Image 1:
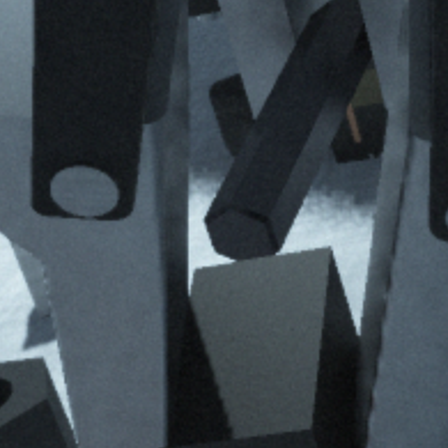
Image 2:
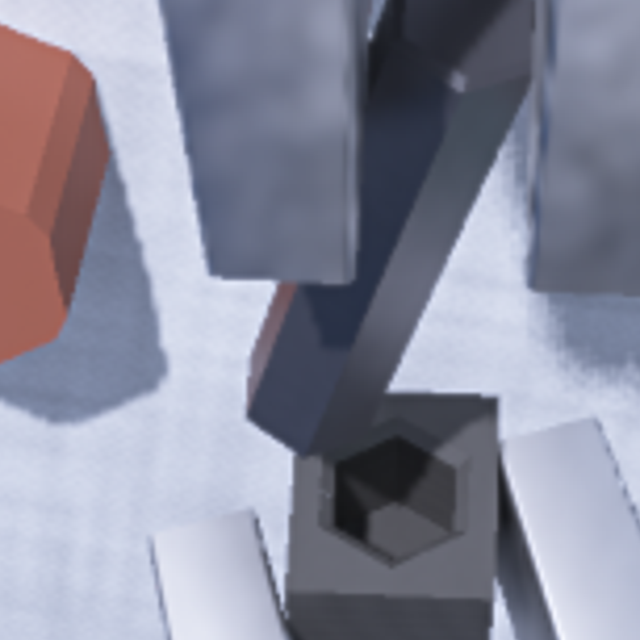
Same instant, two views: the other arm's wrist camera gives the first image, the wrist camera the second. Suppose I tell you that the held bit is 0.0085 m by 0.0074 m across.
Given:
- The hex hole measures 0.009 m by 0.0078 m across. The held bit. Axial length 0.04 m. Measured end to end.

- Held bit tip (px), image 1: (239, 238)
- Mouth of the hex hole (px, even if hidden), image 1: (282, 317)
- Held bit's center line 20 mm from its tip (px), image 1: (297, 123)
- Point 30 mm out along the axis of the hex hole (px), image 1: (306, 138)
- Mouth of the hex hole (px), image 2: (394, 490)
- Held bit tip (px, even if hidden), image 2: (305, 400)
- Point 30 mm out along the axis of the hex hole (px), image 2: (398, 237)
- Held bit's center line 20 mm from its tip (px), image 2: (379, 226)
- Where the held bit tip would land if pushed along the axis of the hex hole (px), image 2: (309, 498)
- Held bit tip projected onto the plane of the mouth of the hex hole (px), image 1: (226, 319)

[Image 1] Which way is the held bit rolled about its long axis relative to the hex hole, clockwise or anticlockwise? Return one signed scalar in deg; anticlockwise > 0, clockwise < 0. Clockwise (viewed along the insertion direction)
0

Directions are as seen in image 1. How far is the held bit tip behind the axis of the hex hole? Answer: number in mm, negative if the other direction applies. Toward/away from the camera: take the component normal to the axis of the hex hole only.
+1.3

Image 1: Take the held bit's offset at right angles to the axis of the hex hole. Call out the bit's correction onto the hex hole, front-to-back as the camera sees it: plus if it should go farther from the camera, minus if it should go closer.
-1.3 mm

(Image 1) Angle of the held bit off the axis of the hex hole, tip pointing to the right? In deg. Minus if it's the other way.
-12

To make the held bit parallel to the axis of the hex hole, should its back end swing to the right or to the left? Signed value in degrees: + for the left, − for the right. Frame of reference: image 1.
+12

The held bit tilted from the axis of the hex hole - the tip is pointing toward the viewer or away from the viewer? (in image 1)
Away

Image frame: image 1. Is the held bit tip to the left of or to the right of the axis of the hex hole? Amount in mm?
5.3 mm left

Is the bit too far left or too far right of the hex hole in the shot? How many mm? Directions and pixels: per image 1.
Left, 5.3 mm
